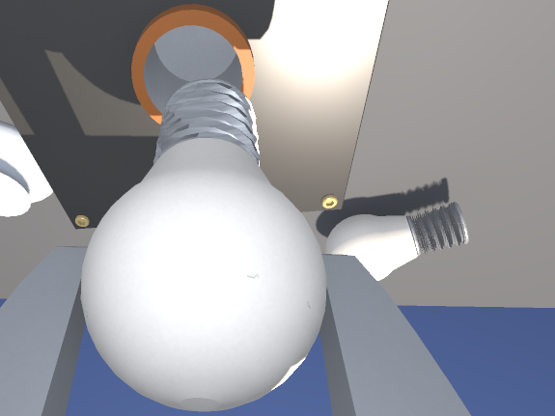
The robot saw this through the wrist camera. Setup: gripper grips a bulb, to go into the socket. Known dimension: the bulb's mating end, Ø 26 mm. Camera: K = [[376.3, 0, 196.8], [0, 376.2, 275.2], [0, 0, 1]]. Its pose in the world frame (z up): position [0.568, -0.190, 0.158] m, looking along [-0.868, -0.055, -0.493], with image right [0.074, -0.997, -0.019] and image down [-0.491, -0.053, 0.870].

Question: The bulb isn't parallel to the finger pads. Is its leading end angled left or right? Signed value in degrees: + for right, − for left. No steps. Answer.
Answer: 0.0
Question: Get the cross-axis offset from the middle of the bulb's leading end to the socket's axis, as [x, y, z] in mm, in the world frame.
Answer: [6.0, 5.0, -0.8]
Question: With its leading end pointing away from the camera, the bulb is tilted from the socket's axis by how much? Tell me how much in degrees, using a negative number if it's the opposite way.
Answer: -0.1
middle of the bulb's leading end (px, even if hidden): (208, 123)
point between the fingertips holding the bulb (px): (204, 259)
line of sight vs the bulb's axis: 32.1°
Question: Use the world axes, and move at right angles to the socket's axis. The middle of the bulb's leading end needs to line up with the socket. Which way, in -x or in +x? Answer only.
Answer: +x
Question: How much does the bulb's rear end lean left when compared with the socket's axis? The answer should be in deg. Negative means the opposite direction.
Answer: 0.0
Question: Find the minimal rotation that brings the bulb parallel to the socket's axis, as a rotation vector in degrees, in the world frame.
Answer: [0, 0, 0]
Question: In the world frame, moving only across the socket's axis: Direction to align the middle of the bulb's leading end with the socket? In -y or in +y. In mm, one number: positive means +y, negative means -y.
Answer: 5.0
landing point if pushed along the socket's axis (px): (208, 103)
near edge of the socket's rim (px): (194, 25)
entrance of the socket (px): (192, 80)
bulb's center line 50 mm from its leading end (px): (203, 269)
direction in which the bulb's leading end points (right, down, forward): [0.04, -0.81, 0.59]
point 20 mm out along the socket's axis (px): (189, 121)
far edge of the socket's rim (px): (191, 125)
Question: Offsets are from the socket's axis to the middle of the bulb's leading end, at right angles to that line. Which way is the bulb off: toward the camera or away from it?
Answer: Away from the camera, 6.2 mm.
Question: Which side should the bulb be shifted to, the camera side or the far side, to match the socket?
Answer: The camera side, 6.2 mm.
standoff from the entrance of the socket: 10.1 mm
